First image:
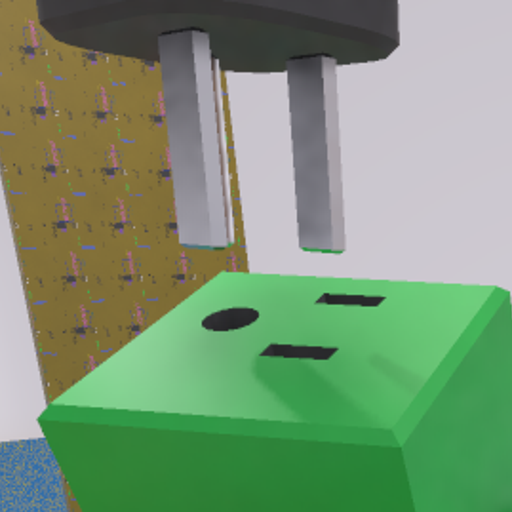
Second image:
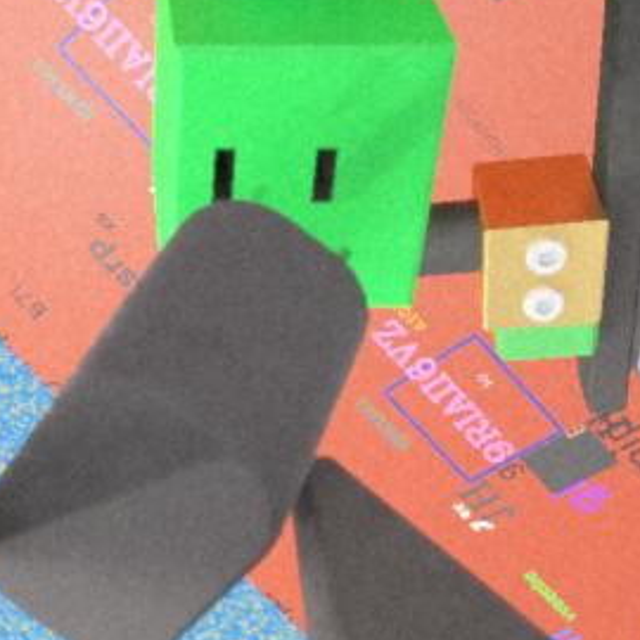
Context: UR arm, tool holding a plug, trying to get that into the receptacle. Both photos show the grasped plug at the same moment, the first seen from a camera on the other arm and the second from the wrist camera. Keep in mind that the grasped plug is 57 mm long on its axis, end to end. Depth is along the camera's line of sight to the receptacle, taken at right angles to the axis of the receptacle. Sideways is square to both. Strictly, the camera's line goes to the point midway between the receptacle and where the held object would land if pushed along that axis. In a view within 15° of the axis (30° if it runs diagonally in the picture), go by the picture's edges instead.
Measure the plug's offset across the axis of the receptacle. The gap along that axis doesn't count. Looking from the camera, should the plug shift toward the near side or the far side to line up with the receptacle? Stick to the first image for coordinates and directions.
Near side
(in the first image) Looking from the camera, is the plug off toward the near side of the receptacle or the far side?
Far side
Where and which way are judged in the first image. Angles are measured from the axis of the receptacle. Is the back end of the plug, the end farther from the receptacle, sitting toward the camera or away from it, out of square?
Away from it
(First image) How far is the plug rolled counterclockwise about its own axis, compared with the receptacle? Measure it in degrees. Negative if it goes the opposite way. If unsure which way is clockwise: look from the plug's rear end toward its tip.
-30
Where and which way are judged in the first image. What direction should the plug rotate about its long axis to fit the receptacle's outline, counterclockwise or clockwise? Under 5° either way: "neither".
Counterclockwise
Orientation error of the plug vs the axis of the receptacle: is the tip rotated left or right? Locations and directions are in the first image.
Left
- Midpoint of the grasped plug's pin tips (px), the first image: (239, 248)
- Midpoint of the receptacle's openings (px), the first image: (281, 322)
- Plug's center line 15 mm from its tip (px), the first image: (225, 88)
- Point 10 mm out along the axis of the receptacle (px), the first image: (254, 229)
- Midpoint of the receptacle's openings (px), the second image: (270, 212)
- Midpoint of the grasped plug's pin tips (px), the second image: (269, 261)
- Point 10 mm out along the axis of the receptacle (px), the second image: (278, 251)
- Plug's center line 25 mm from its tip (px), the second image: (210, 365)
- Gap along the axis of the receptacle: 7.6 mm
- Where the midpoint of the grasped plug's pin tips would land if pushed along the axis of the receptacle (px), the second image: (263, 231)
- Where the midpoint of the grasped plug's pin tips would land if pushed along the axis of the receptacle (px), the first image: (260, 317)
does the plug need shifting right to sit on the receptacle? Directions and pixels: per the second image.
yes
